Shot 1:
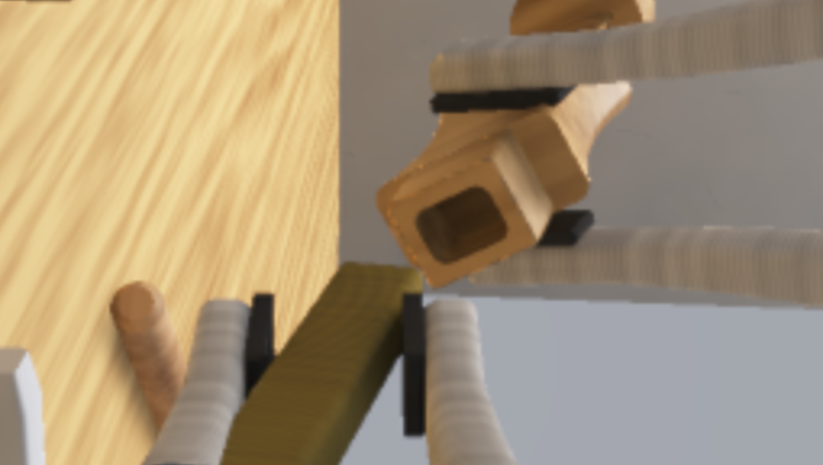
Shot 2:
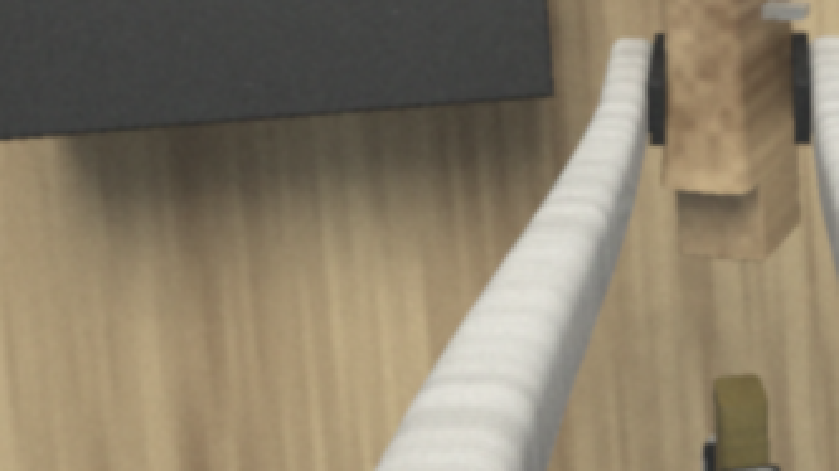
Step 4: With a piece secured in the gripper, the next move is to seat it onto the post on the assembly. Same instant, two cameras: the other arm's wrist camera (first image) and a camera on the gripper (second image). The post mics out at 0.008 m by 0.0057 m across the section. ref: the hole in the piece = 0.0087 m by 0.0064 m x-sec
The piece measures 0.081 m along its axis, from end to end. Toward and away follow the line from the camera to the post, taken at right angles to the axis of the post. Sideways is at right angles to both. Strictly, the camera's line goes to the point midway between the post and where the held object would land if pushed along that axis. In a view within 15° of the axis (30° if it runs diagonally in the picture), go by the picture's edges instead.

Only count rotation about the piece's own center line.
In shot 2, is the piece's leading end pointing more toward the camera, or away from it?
Away
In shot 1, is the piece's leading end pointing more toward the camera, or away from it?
Toward
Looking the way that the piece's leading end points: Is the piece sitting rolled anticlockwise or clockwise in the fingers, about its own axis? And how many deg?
Clockwise, 21°
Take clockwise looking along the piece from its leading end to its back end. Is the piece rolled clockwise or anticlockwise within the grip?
Anticlockwise
